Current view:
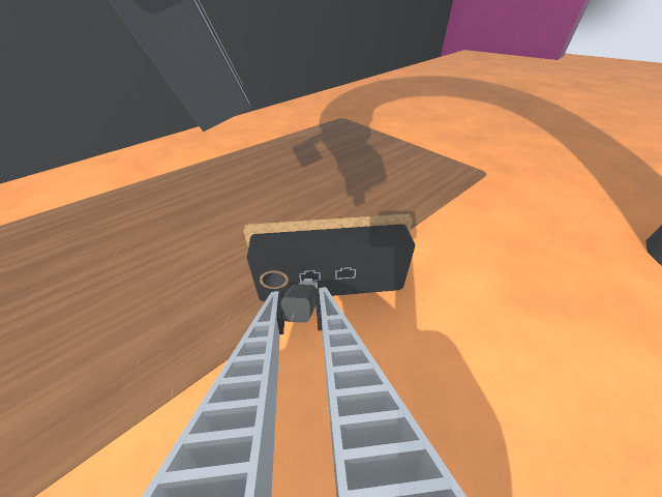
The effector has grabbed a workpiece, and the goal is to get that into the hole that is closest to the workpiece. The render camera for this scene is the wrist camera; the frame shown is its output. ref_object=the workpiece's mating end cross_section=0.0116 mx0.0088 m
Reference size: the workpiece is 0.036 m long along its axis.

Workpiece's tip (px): (308, 286)
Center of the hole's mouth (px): (310, 277)
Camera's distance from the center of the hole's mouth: 18.2 cm
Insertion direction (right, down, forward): [-0.10, -0.66, 0.74]
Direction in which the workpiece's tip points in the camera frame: [0.13, -0.17, 0.98]
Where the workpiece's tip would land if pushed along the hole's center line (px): (308, 280)
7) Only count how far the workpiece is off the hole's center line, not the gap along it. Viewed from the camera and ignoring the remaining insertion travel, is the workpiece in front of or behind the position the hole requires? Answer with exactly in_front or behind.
behind
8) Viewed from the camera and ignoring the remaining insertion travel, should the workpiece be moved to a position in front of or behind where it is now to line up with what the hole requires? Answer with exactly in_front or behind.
in_front
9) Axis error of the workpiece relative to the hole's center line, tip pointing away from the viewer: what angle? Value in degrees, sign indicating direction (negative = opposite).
33
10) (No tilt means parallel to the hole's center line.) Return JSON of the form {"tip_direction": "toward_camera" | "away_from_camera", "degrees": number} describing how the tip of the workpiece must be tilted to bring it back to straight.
{"tip_direction": "toward_camera", "degrees": 33}
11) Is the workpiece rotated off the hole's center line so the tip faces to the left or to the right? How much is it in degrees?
13° right
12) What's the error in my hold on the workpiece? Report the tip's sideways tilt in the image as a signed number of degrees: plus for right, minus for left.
13°
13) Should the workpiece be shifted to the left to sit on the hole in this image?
No
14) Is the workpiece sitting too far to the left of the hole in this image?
Yes
